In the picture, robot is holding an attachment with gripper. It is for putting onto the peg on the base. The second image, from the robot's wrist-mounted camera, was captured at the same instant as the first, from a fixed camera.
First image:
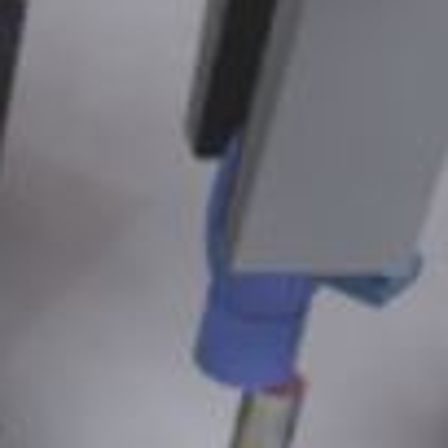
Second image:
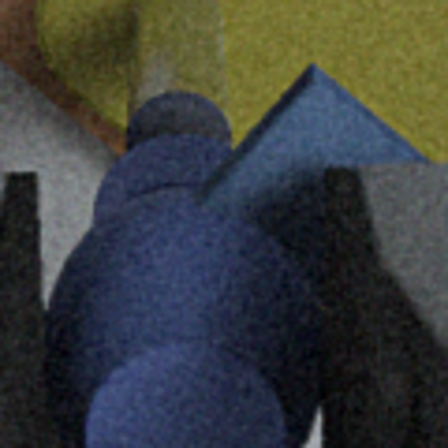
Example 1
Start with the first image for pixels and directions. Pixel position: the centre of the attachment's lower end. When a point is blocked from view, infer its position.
(243, 363)
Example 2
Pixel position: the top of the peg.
(276, 380)
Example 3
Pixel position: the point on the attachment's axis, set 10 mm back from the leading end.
(258, 300)
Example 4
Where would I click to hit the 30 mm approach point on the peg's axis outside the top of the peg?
(324, 186)
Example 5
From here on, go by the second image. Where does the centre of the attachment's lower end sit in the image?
(182, 218)
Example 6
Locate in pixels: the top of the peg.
(178, 142)
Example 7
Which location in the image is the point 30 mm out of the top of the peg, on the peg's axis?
(181, 295)
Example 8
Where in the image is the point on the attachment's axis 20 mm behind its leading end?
(183, 323)
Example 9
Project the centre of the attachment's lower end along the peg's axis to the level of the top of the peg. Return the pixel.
(181, 206)
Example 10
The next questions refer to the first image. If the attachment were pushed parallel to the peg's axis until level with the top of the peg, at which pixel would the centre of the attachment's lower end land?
(239, 379)
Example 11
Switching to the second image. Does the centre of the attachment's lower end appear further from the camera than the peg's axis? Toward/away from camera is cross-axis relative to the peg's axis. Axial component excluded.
yes
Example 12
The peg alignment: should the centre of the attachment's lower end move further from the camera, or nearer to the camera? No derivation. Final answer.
nearer
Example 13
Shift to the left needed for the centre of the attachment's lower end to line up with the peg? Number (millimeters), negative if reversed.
+0.1
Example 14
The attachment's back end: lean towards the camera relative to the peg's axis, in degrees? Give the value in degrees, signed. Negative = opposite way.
0
